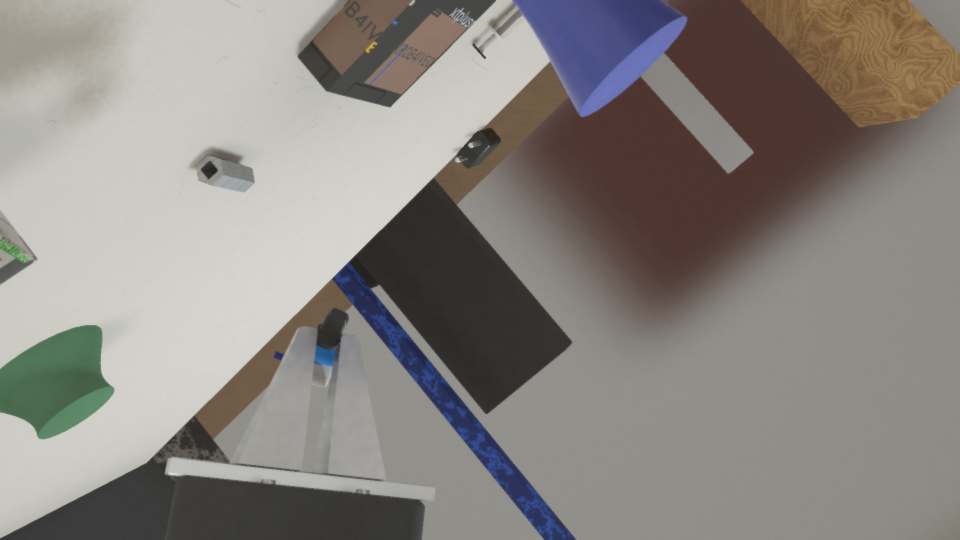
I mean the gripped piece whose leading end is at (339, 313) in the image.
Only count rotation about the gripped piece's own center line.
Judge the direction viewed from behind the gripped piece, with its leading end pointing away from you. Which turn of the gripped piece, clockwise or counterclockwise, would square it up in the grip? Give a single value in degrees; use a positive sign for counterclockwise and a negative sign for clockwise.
-17
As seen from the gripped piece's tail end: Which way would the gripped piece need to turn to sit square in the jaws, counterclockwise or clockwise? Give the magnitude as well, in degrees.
clockwise, 17°
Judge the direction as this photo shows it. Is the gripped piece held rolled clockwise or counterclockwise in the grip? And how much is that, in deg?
clockwise, 17°
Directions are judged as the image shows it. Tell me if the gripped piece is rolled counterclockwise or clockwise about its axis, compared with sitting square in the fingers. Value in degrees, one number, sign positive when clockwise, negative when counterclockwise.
17
